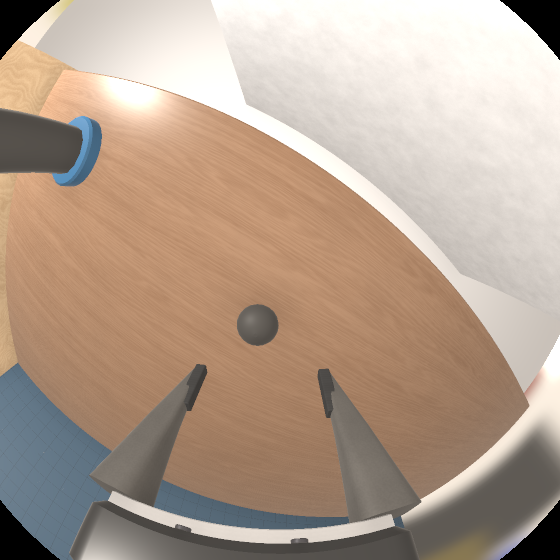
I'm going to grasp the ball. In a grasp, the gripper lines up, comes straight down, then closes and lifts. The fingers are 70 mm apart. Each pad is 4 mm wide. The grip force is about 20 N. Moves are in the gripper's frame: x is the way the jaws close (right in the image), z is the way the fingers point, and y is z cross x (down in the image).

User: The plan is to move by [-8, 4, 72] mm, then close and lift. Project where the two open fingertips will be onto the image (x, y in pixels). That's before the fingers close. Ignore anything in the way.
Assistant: [221, 323] and [297, 325]

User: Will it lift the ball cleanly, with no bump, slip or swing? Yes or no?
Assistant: Yes
